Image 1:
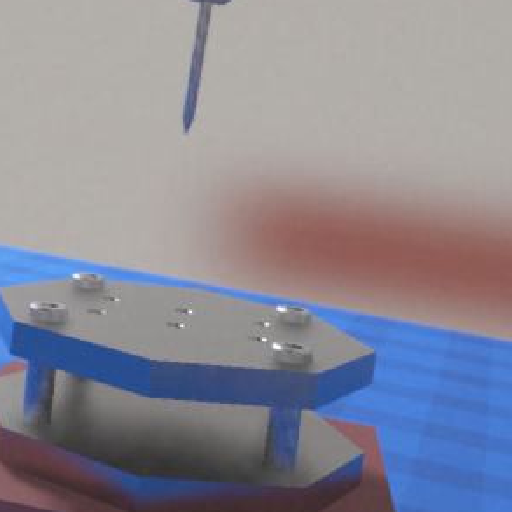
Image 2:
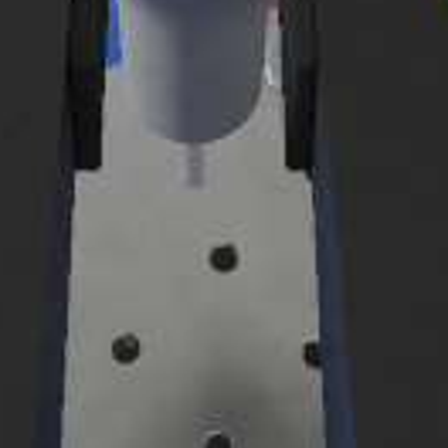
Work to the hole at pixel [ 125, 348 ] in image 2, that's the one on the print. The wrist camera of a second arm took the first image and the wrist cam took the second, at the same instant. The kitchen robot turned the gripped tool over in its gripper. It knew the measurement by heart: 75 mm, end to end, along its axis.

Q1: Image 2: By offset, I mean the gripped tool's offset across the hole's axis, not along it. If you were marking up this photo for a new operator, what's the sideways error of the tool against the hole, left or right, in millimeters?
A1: Right, 8 mm
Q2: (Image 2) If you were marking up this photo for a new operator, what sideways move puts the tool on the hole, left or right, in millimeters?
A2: Left, 8 mm
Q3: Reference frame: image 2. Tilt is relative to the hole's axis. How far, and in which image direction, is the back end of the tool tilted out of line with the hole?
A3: 2.2° to the right
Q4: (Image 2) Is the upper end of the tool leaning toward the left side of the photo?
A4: No
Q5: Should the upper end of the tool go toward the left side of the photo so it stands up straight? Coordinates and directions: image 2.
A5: Yes
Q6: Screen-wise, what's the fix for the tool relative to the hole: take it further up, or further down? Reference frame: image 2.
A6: Take it further down on the screen.
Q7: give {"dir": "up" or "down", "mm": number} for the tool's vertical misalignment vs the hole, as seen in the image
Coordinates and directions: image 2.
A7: {"dir": "up", "mm": 7}
